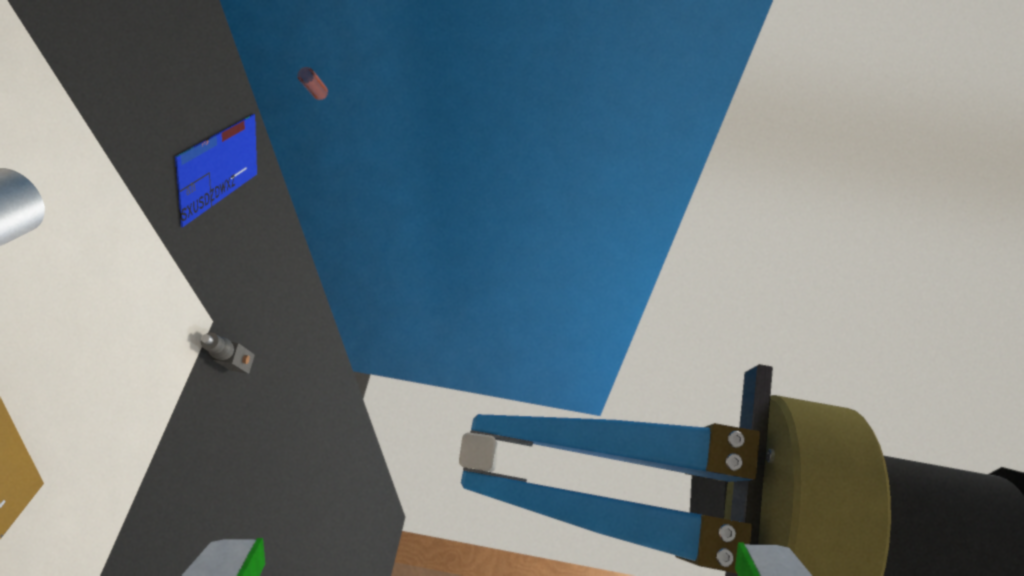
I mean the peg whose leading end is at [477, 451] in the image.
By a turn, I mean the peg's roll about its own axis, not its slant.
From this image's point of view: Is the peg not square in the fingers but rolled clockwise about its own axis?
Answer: No
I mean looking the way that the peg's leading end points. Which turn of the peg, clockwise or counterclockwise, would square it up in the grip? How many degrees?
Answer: 3 deg counterclockwise
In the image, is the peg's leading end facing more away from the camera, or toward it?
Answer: Toward
